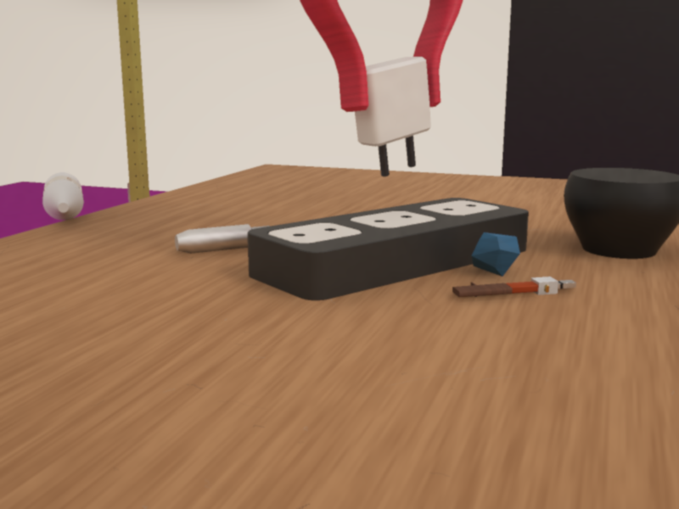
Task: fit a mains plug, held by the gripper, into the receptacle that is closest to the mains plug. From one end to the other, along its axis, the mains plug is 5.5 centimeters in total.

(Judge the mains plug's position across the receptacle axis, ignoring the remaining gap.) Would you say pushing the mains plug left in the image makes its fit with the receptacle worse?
No
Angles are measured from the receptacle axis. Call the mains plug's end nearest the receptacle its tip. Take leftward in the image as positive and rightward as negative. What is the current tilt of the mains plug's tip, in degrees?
-6.6°
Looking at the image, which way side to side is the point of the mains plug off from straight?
Right
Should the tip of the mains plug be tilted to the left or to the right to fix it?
The tip should be tilted to the left.
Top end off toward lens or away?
toward
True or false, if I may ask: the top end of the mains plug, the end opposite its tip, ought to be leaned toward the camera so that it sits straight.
False
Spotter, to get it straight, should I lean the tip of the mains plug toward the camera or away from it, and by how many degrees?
Toward the camera, 7.2°
